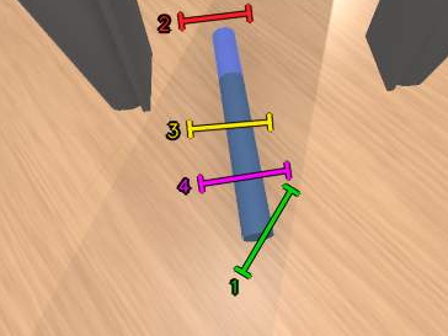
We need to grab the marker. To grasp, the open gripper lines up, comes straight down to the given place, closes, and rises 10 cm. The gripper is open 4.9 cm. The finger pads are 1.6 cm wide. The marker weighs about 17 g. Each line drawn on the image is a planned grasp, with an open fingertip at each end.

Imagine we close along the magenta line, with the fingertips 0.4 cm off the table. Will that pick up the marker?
Yes.
